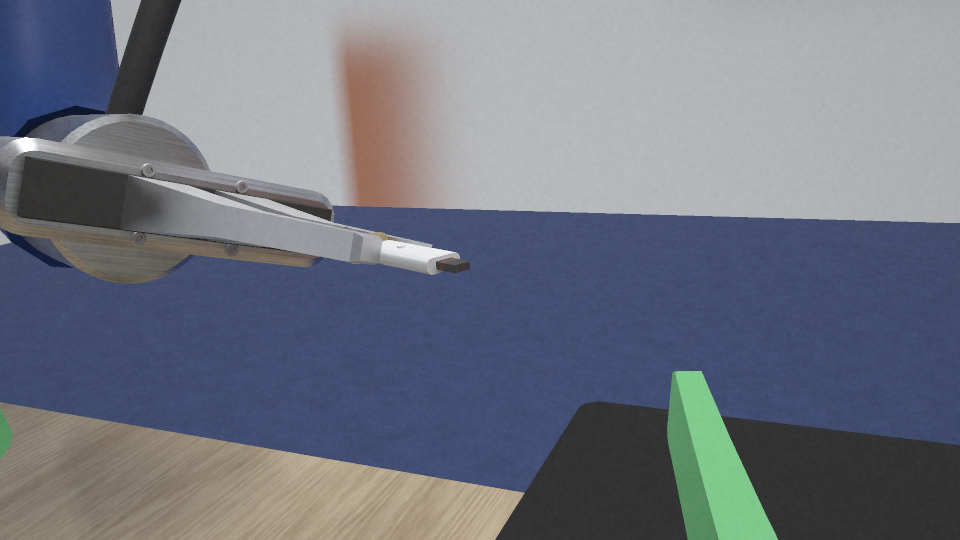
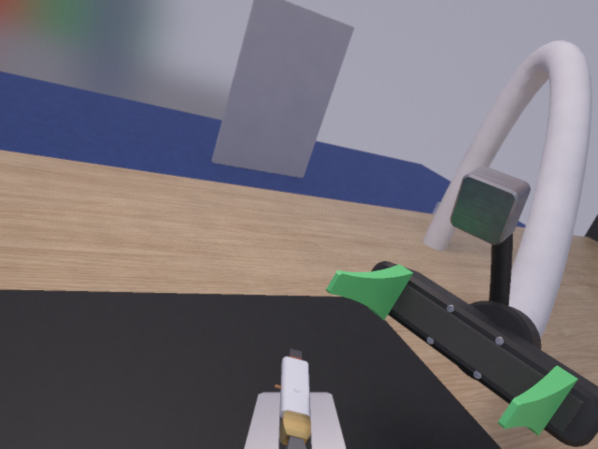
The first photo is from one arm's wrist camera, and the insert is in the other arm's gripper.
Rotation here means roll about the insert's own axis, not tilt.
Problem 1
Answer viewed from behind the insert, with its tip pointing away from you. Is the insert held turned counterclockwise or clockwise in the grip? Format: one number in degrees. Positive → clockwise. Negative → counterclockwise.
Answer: 18
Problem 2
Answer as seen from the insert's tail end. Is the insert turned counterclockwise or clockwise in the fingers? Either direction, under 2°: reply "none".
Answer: Clockwise
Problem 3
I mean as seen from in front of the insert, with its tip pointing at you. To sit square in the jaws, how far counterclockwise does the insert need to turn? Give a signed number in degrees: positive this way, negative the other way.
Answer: -18
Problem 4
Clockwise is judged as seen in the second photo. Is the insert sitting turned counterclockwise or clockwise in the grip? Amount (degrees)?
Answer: Clockwise, 18°
